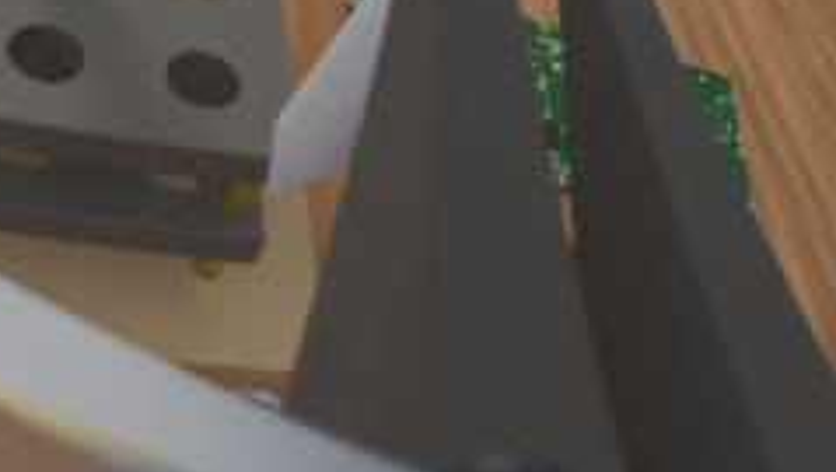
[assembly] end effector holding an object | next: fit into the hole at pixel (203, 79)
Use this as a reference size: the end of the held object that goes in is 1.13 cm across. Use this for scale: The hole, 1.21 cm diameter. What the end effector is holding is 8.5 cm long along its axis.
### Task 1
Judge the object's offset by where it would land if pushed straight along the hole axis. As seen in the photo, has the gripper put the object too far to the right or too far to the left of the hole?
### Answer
It has put it too far to the right.
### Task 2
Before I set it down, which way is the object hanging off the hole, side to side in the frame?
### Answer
Right
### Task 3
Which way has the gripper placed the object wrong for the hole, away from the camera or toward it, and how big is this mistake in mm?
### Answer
Toward the camera, 19.1 mm.
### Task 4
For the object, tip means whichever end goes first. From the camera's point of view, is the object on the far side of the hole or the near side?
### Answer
The near side
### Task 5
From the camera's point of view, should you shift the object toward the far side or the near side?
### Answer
The far side
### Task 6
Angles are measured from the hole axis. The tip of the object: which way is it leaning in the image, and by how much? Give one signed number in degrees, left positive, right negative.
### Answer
11°
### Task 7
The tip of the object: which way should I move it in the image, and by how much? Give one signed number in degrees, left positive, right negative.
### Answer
-11°
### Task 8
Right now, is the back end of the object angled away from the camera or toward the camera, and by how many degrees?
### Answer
Away from the camera, 12 degrees
